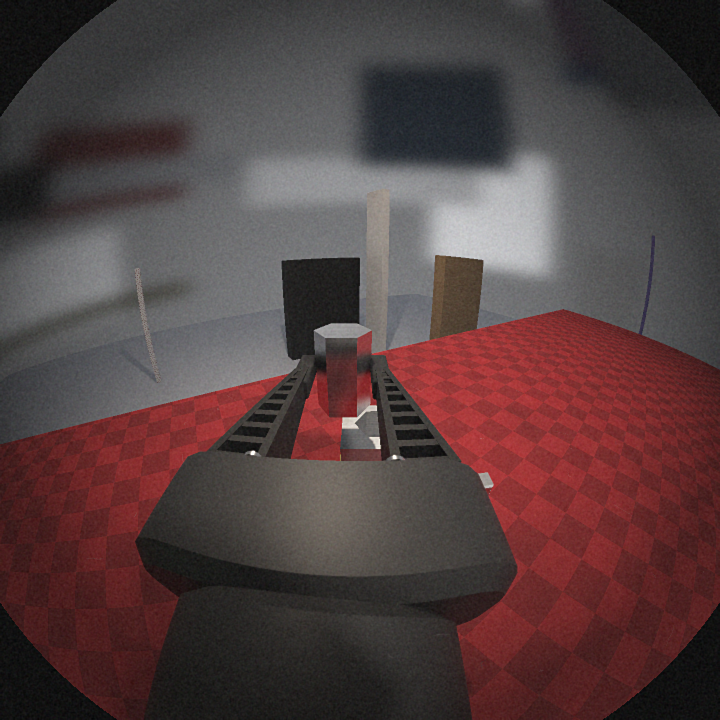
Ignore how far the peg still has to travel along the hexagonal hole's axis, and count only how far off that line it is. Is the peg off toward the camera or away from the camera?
toward the camera
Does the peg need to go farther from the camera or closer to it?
Farther from the camera, by 9 mm.
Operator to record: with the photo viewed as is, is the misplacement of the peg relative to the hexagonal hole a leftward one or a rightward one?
Leftward
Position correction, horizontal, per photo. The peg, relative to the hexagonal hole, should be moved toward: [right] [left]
Right
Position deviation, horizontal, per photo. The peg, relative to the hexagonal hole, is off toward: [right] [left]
Left
